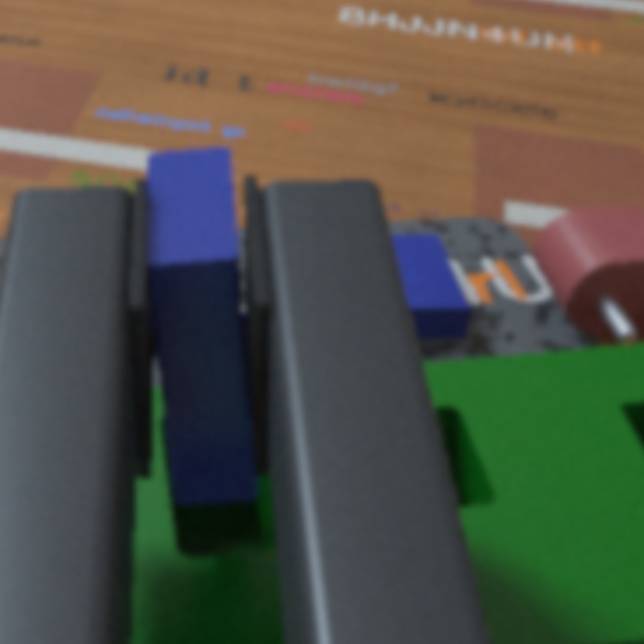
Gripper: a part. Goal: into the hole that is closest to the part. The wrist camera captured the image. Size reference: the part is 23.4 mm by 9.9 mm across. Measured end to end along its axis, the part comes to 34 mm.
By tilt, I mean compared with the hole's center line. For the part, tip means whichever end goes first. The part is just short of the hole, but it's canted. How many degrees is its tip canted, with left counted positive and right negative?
-3°

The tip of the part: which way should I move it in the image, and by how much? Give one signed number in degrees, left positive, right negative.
3°

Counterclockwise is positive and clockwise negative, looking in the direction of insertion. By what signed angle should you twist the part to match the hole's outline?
+6°
